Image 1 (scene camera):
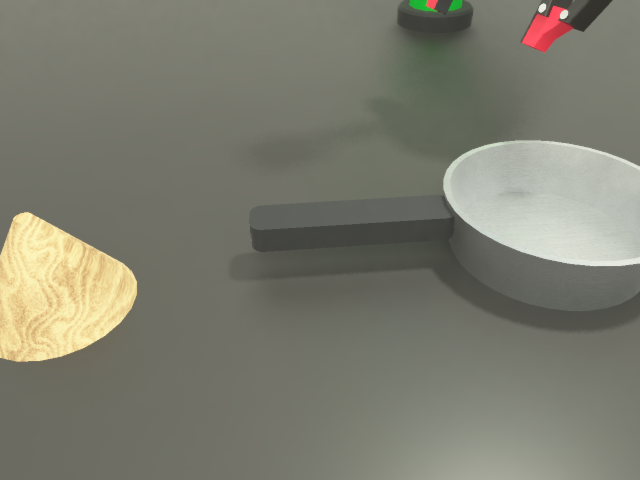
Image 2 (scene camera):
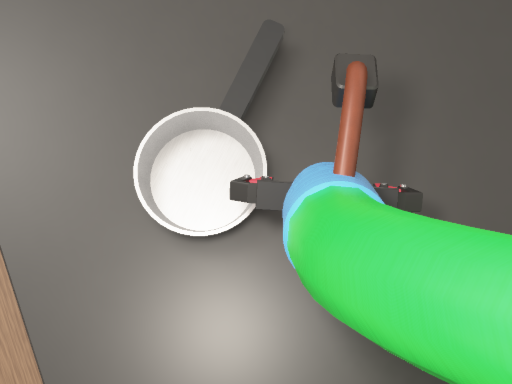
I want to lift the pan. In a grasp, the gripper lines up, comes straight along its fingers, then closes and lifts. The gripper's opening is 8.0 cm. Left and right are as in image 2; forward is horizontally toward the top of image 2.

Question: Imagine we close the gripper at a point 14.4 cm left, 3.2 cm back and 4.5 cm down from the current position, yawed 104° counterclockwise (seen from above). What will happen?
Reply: The fingers miss it, and close on air.
